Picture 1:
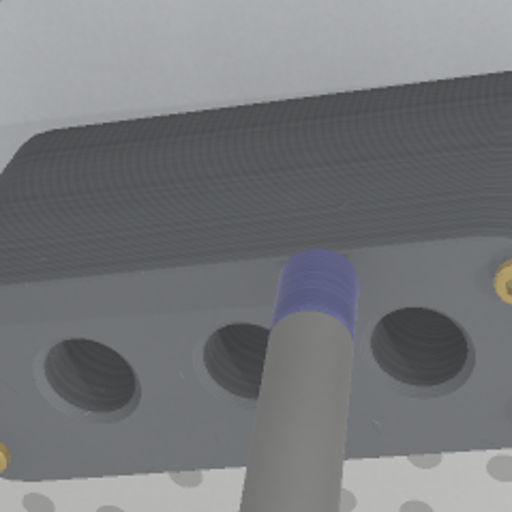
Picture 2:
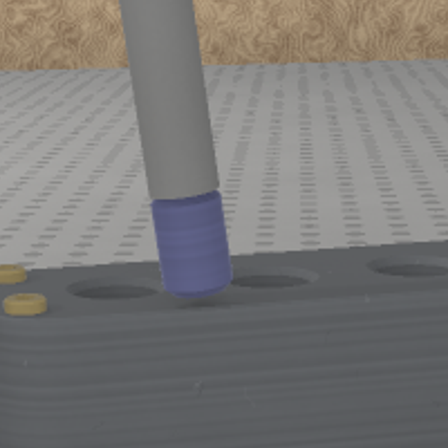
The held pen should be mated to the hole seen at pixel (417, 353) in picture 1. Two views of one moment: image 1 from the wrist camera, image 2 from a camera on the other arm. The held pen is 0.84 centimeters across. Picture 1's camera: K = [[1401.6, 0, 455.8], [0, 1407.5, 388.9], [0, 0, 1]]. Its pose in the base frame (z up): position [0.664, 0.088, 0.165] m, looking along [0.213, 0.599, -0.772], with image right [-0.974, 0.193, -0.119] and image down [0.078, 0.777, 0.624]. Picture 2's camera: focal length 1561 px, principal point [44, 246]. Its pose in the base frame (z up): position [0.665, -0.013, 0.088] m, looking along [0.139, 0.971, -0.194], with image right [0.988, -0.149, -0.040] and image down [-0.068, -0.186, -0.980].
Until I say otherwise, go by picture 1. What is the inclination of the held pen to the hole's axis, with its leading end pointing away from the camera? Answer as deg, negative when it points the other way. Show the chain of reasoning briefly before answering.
If it were straight, the held pen would be seen about 37° from end-on
It's seen about 33° from end-on
Its tail end leans 37 - 33 = 4° towards the camera, so its leading end points away from the camera
Final answer: 4

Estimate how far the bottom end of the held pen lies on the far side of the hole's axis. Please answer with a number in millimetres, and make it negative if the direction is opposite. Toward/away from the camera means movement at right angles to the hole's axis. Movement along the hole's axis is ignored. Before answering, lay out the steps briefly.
Picture 1: leading end at [319, 277], hole at [417, 353]
Picture 2: leading end at [199, 290], hole at [116, 287]
Let g be the gap along the axis, d the offset away from picture 1's camera, and s the offset to the right in picture 1
s ≈ -12.3 mm
In picture 1 it looks -5.4 mm out along the axis: 0.62 g + 0.78 d + 0.05 s = -5.4
In picture 2 it looks -0.7 mm out along the axis: 0.98 g + 0.21 d + 0.06 s = -0.7
Solving: g = 1.6 mm, d = -7.4 mm
Final answer: -7.4

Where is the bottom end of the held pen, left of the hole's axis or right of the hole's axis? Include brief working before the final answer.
Leading end at [319, 277], hole at [417, 353]
Gap along the axis ≈ 1.7 mm
Pushed straight in, it lands at [323, 268]
Its miss has a component of 114.2 px left
Scale that way ≈ 9.3 px/mm
Offset = 114.2 / 9.3 = 12.3 mm
Final answer: left
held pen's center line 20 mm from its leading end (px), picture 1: [304, 394]
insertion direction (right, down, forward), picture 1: [0.12, -0.62, 0.77]
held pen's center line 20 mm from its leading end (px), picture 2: [174, 126]
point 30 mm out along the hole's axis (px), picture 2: [108, 48]
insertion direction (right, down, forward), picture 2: [0.04, 0.98, 0.19]
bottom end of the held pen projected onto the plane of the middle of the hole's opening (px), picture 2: [199, 304]
